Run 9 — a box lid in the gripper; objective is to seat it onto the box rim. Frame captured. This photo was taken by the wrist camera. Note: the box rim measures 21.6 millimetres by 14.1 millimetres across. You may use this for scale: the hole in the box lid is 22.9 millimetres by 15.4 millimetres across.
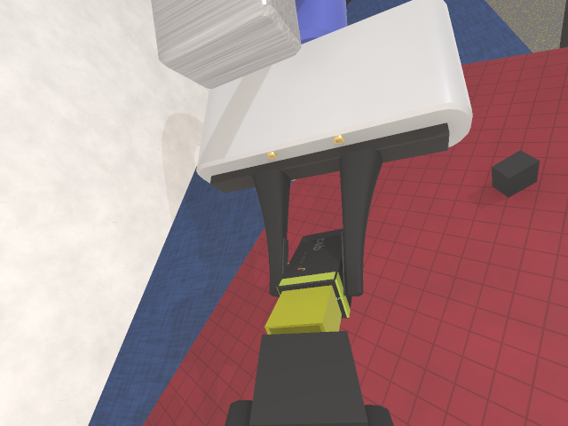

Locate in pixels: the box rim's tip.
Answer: (298, 341)
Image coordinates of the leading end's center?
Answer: (305, 354)
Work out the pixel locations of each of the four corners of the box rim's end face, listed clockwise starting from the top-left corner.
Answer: (264, 326), (322, 322), (334, 356), (277, 357)
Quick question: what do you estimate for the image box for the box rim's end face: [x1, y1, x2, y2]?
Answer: [264, 322, 334, 357]
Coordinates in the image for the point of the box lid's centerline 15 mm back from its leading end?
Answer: (308, 400)
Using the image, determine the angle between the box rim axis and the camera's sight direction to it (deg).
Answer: 47
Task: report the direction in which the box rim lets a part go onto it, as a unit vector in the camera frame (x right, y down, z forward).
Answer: [0.29, -0.36, 0.89]
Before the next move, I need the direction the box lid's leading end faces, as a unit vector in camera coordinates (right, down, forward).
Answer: [0.03, -0.36, 0.93]
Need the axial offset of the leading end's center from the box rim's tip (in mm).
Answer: 8
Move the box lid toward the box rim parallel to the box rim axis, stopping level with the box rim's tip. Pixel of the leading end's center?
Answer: (311, 335)
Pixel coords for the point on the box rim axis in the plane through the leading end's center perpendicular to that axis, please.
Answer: (292, 360)
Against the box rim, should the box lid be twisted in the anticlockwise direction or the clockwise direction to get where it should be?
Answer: anticlockwise
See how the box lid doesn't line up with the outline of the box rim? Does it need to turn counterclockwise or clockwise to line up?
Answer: counterclockwise
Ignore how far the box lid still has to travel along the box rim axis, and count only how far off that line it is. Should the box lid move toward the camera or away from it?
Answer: away
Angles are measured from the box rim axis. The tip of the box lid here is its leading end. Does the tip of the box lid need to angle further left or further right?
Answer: Further right
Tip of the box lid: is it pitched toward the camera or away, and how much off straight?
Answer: Away, 4°
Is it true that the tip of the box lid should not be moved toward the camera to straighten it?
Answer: No
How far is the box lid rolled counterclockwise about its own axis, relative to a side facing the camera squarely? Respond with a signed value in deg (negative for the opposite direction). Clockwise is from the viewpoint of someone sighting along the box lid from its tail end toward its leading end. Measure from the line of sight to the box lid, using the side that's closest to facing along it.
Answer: +2
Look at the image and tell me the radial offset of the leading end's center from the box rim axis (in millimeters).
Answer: 6
